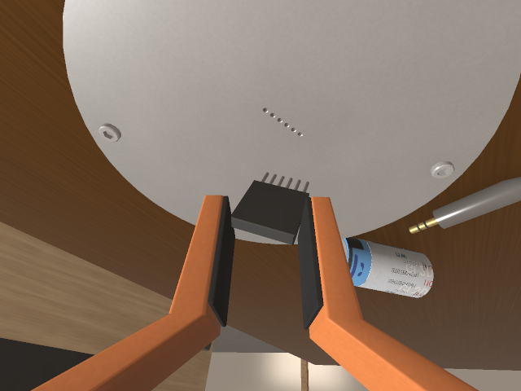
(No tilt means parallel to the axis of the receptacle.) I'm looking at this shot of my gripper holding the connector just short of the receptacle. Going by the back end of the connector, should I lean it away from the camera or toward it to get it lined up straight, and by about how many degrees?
Away from the camera, 12°
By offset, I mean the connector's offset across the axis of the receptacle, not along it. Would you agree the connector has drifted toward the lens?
No
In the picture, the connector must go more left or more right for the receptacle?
More left
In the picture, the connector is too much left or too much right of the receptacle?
Too much right
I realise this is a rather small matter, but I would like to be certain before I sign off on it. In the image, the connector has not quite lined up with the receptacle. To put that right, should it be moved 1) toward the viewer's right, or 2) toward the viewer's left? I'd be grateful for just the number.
2
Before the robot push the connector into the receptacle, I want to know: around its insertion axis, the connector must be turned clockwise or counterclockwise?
Clockwise
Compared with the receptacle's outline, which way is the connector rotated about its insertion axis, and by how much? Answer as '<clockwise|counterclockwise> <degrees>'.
counterclockwise 36
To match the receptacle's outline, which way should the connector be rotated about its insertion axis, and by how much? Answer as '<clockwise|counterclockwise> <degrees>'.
clockwise 36
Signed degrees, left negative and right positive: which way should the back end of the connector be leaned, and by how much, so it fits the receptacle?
+14°
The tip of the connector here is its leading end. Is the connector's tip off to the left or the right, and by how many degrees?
The right, 14°
